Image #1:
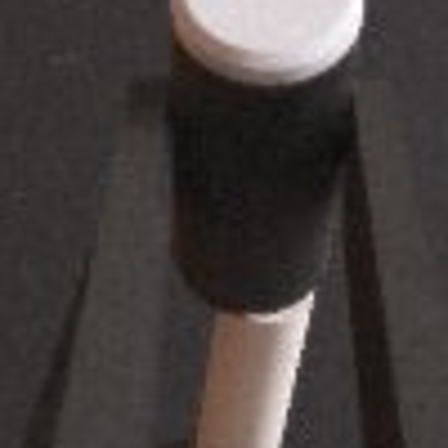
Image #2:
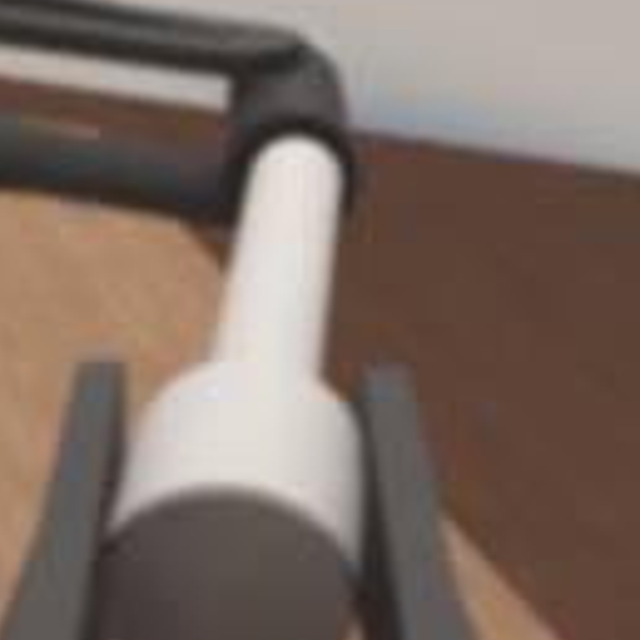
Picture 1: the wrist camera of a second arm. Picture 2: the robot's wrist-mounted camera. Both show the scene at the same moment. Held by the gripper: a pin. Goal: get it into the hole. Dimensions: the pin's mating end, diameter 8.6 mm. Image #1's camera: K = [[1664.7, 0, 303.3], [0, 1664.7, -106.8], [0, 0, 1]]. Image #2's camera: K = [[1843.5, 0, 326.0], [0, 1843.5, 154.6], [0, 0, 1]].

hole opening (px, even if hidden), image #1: [251, 244]
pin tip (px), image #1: [269, 281]
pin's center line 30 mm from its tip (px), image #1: [238, 439]
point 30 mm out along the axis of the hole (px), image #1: [241, 388]
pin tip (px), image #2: [295, 181]
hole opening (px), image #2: [292, 178]
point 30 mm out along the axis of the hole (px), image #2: [301, 280]
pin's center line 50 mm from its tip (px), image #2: [254, 428]
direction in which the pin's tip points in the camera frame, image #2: [0.05, -0.35, 0.94]
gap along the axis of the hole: 7 mm
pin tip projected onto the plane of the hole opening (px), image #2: [293, 160]
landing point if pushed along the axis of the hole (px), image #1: [272, 243]

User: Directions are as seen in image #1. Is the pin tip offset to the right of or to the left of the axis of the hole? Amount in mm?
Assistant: right, 2 mm

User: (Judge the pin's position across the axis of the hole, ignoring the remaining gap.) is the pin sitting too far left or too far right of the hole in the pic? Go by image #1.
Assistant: too far right

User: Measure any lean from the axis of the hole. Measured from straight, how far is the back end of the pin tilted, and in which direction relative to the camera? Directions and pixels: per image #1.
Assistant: 5°, toward the camera

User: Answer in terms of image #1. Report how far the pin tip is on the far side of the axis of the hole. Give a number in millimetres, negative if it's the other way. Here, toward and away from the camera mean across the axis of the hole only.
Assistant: 0

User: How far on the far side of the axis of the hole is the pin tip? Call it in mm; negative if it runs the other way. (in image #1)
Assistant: 0
